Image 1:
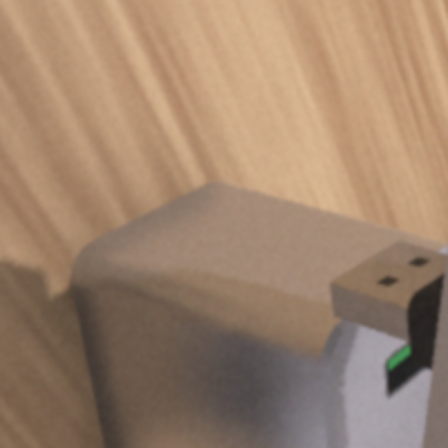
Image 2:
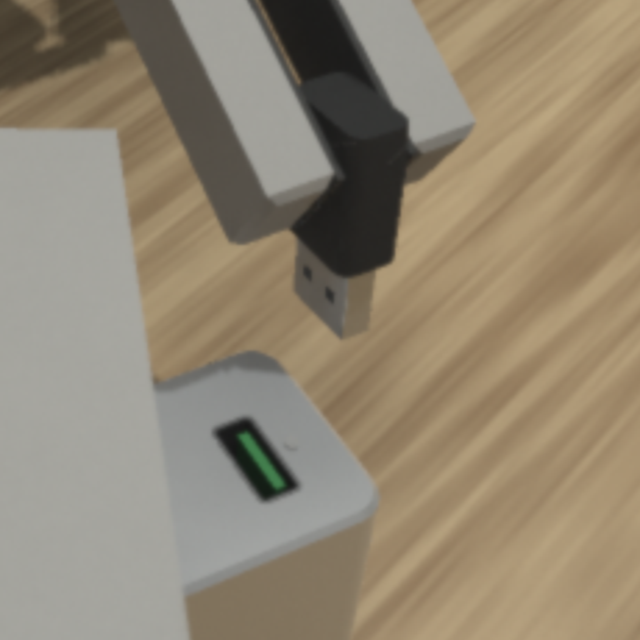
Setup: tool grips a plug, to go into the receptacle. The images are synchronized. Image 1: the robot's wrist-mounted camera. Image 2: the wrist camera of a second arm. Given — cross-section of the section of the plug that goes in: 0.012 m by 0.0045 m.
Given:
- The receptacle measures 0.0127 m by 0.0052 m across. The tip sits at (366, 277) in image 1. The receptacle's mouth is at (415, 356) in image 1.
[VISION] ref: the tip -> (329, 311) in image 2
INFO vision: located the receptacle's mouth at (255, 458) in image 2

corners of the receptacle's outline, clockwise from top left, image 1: (385, 361), (441, 318), (442, 351), (388, 396)
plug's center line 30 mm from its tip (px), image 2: (349, 124)
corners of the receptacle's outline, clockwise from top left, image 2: (213, 431), (248, 417), (299, 487), (263, 502)
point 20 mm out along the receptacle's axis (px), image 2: (265, 352)
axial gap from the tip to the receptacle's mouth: 0.44 cm
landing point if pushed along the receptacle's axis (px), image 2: (326, 333)
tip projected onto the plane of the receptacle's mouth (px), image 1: (334, 267)
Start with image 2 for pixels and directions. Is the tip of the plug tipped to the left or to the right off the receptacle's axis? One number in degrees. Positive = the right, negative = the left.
1
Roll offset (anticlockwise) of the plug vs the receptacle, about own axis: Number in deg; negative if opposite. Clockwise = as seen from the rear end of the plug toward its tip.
1
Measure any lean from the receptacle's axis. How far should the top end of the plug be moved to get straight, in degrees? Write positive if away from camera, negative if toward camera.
-5°
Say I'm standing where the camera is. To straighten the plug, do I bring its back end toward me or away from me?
Toward
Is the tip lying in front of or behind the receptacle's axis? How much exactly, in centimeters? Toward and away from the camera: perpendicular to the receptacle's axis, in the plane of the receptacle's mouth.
behind, 2.36 cm
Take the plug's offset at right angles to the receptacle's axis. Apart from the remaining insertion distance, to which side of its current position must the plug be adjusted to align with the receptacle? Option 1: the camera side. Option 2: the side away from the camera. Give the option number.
1
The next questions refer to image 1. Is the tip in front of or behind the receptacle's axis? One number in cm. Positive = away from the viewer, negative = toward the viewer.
-2.36
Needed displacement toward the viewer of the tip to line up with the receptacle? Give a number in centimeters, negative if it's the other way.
-2.36
